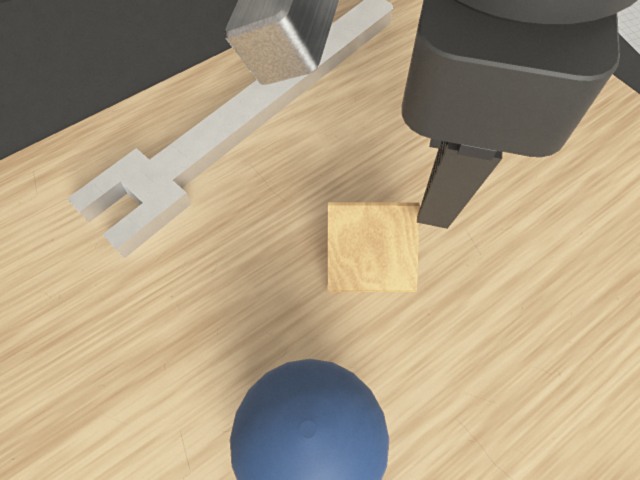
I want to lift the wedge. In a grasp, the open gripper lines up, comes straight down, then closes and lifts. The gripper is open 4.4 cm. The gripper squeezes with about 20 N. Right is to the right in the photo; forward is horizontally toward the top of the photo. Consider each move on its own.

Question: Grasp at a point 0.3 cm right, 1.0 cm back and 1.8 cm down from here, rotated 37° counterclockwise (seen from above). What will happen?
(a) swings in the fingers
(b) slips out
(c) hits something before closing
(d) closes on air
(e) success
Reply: d

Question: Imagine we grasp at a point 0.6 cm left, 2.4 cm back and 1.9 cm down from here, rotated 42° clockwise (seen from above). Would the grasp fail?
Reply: Yes

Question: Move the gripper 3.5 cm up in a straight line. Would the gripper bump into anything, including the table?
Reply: No.

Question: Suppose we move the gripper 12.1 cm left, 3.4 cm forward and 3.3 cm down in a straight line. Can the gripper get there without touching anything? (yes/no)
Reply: no

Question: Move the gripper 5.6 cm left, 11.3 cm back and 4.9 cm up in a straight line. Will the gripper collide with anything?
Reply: No.
